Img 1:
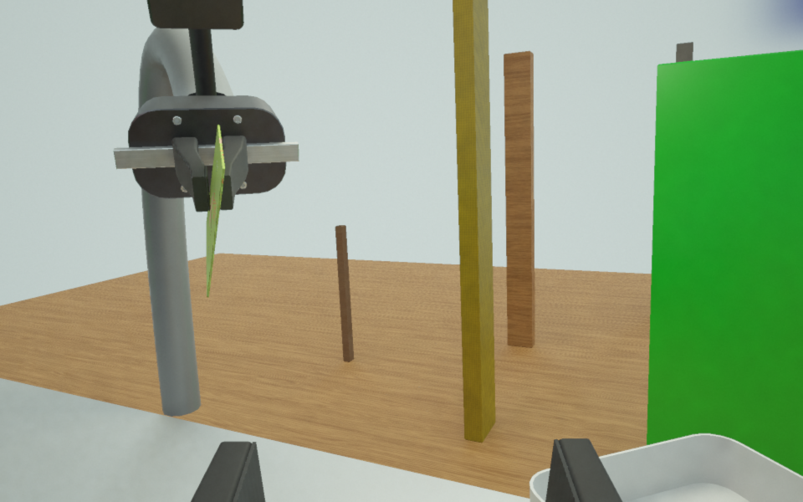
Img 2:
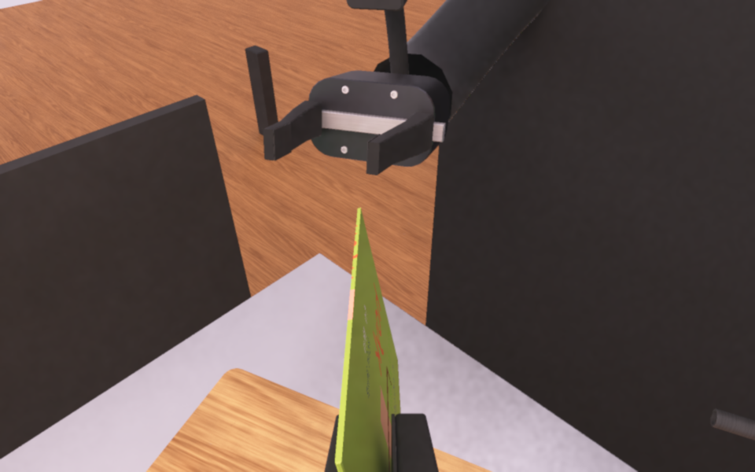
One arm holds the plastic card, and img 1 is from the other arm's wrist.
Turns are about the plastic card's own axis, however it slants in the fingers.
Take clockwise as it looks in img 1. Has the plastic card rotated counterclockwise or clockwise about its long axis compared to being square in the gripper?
clockwise
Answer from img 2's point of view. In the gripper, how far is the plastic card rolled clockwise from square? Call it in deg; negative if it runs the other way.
-11.4
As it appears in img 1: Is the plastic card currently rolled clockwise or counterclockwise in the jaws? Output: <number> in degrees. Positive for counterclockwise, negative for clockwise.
-11.4
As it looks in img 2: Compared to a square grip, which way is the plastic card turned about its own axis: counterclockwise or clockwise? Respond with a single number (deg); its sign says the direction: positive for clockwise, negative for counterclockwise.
-11.4
